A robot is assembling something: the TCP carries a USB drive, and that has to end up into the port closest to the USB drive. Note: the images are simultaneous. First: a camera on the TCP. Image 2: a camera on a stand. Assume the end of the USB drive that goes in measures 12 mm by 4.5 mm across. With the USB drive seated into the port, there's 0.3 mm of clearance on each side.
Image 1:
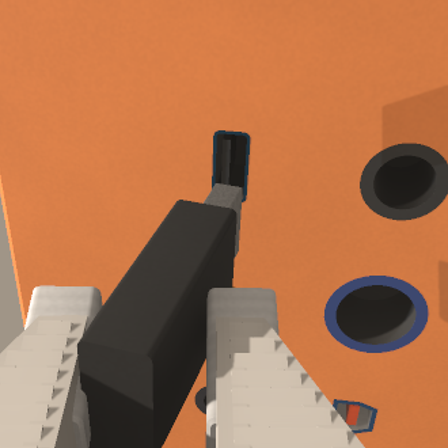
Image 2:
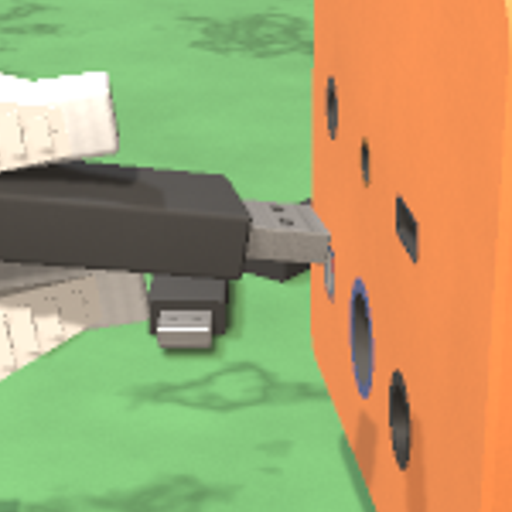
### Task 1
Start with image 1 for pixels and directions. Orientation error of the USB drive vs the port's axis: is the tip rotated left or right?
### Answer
right

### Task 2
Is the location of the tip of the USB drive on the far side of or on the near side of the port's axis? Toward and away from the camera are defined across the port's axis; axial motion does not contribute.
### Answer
far side

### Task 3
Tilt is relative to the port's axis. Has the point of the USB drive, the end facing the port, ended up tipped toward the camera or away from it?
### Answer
Away from it

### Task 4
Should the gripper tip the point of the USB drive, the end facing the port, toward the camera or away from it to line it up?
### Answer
Toward the camera

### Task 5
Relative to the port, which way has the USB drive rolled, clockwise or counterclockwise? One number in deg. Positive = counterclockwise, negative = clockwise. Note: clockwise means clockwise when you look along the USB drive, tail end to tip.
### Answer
0

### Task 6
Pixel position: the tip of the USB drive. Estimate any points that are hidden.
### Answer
(227, 217)

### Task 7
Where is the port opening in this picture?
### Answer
(230, 167)

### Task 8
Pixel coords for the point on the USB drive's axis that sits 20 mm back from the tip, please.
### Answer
(188, 283)

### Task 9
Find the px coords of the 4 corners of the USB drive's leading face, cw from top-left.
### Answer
(215, 182), (243, 186), (238, 251), (213, 246)

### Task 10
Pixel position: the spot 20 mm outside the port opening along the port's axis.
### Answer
(215, 234)

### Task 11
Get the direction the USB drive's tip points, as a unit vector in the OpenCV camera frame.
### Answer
[0.31, -0.60, 0.74]

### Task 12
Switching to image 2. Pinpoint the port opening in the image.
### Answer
(406, 228)

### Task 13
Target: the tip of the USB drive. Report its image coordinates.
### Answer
(318, 234)

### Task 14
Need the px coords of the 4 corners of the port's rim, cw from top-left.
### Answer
(398, 196), (417, 226), (416, 262), (396, 230)

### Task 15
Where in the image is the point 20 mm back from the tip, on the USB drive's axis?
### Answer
(177, 221)

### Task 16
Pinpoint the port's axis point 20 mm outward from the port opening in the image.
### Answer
(263, 235)

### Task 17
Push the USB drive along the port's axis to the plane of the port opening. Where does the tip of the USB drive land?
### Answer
(403, 230)

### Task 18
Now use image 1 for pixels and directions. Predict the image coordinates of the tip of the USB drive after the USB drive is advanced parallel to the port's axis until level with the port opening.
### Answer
(235, 179)
